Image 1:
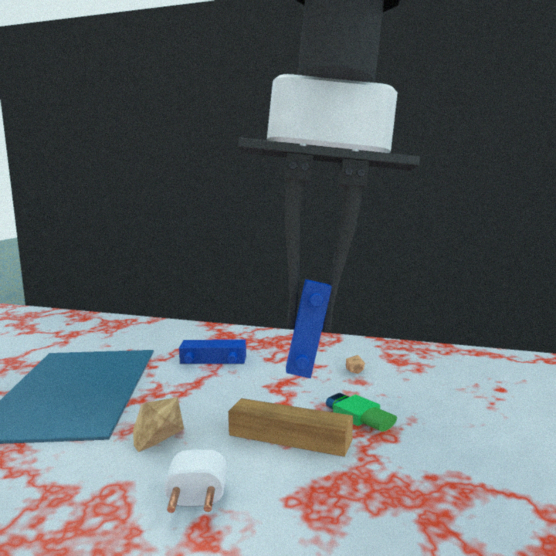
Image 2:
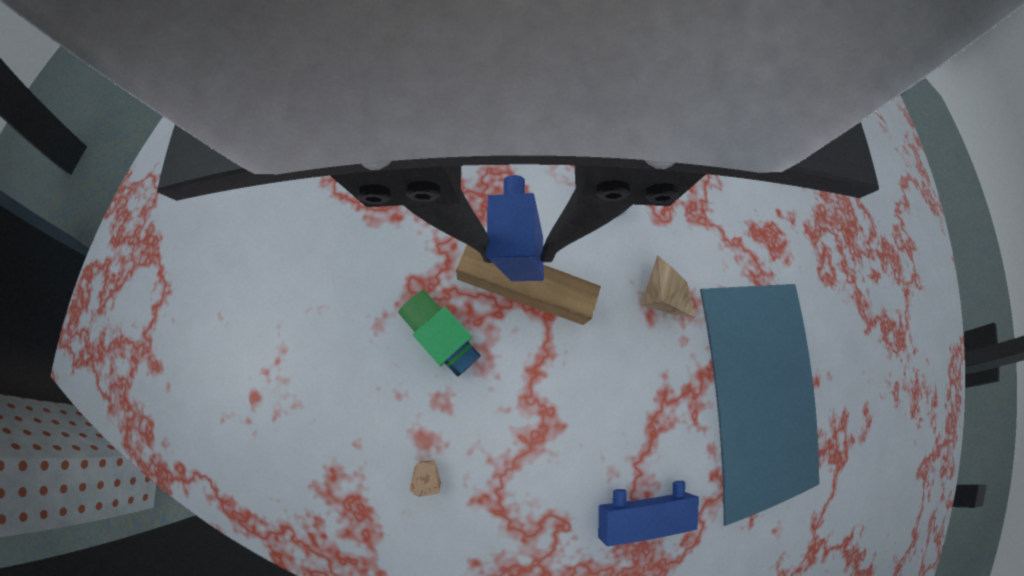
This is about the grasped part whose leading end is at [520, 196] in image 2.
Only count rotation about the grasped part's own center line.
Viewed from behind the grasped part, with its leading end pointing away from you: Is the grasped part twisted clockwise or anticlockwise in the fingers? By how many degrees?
7 degrees anticlockwise
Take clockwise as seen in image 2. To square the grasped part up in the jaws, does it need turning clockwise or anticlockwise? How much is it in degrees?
7 degrees clockwise
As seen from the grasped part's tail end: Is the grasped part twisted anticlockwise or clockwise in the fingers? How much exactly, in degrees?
7 degrees anticlockwise
